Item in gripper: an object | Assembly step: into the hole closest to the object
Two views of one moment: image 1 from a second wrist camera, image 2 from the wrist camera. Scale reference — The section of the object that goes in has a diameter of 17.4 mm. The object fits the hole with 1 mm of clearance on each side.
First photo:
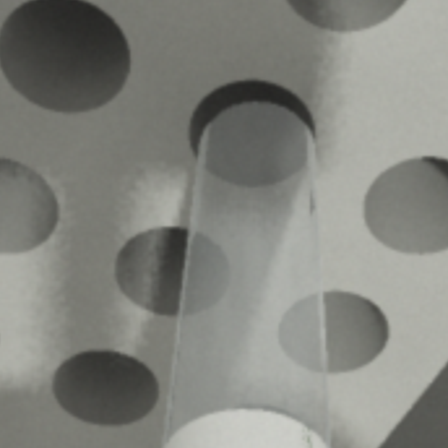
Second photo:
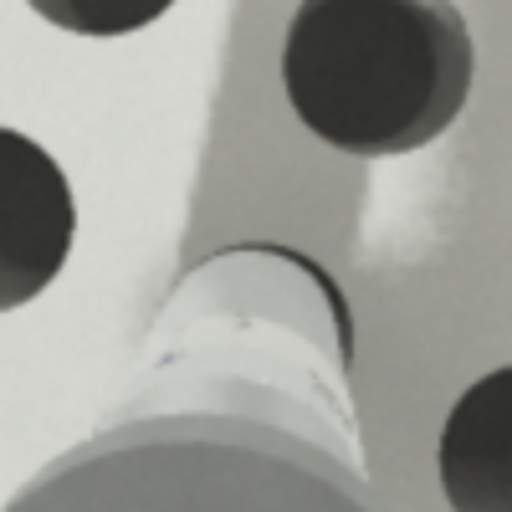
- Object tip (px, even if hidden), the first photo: (257, 148)
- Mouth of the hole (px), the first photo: (252, 135)
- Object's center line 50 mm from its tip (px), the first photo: (248, 399)
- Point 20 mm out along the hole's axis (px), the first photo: (248, 213)
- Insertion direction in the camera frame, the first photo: [0.00, -0.52, 0.85]
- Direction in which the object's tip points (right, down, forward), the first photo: [0.00, -0.52, 0.85]
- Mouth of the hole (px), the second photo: (257, 339)
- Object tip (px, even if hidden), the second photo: (248, 337)
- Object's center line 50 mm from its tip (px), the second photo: (234, 419)
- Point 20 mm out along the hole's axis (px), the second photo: (254, 365)
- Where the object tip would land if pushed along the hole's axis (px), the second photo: (248, 334)
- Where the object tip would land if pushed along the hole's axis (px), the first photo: (257, 138)
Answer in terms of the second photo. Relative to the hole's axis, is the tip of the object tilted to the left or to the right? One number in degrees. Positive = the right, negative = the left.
0
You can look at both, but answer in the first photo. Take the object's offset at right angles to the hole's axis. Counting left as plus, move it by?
0.9 mm
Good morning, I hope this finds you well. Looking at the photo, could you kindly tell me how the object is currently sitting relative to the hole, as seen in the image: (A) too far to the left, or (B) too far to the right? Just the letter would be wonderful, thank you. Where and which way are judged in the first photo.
B
